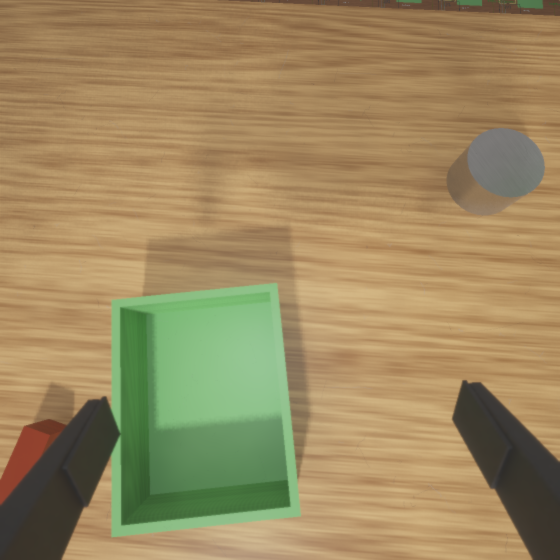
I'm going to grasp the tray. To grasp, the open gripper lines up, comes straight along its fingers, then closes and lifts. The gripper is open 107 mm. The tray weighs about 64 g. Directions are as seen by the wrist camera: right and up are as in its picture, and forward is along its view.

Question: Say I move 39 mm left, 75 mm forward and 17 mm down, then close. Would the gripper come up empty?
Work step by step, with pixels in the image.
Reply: Open fingertips: [107, 393] and [309, 383]
Their height above the table: 12 mm
Way in: clear.
The fingers overlap it by 39 mm from their tips.
Width at the pads: 81 mm
Once gripped, the pads press on it head-on.
Weight: about 64 g
Center of mass: [210, 395]
The pads can hold that.
Answer: No
